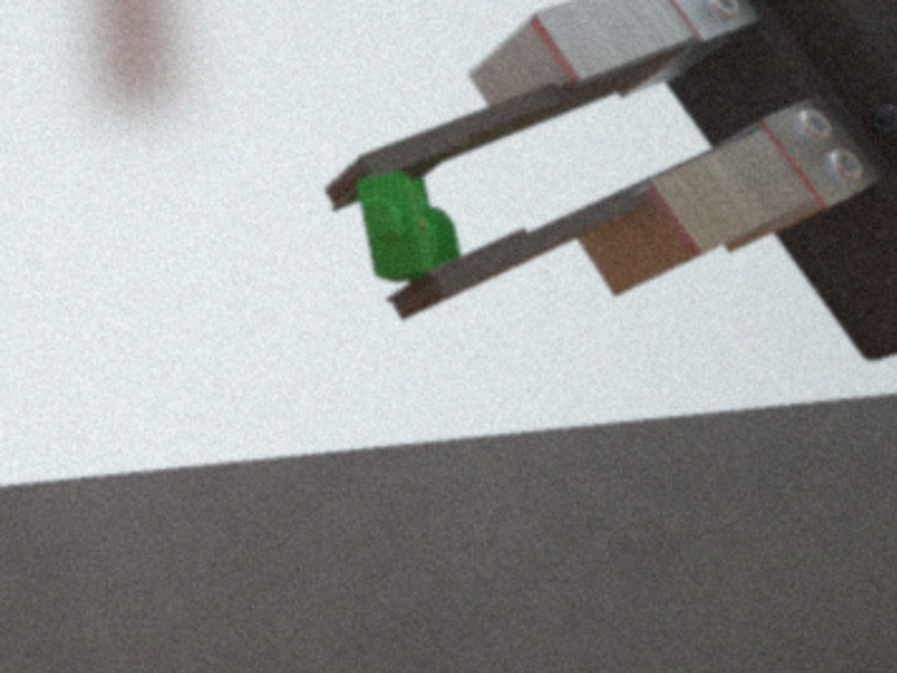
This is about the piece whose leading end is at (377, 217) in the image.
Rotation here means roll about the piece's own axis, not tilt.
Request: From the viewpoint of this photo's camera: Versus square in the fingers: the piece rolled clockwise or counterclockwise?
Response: clockwise

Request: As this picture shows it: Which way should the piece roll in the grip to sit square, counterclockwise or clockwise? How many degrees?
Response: 19° counterclockwise

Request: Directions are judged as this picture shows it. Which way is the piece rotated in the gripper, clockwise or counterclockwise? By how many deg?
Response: 19° clockwise

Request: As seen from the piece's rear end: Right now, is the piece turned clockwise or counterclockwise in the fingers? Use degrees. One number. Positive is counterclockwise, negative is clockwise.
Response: +19
